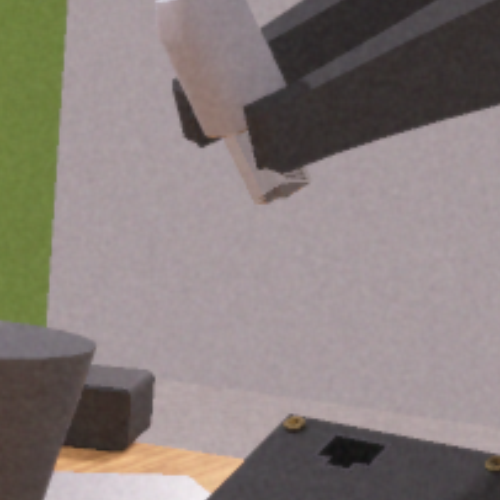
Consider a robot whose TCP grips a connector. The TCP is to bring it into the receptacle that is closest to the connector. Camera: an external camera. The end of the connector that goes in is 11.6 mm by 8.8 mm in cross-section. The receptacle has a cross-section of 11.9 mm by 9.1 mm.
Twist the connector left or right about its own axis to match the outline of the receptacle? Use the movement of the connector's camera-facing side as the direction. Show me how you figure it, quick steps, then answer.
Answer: Across its tip, its midline runs from (266, 201) to (302, 179)
Matched to the receptacle, that would run from (271, 201) to (296, 180)
So it's rolled about 21° left
=> Right

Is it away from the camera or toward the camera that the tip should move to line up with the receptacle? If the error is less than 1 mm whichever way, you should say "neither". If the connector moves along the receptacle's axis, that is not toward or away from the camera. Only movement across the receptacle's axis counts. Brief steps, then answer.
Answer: Tip at (284, 190), receptacle at (352, 450)
Gap along the axis ≈ 54.7 mm
Pushed straight in, it lands at (336, 429)
Its miss has a component of 23.6 px away from the camera
Scale that way ≈ 2.77 px/mm
Offset = 23.6 / 2.77 = 8.5 mm
=> Toward

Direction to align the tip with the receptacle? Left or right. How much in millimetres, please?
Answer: 2.1 mm right

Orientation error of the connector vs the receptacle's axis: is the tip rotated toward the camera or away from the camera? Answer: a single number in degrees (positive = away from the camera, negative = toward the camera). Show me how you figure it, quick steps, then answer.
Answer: If it were straight, the connector would be seen about 63° from end-on
It's seen about 77° from end-on
Its back end leans 77 - 63 = 14° away from the camera, so its tip points toward the camera
=> -14
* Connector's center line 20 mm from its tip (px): (238, 95)
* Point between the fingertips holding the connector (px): (221, 128)
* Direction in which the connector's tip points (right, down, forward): [0.44, 0.85, 0.27]
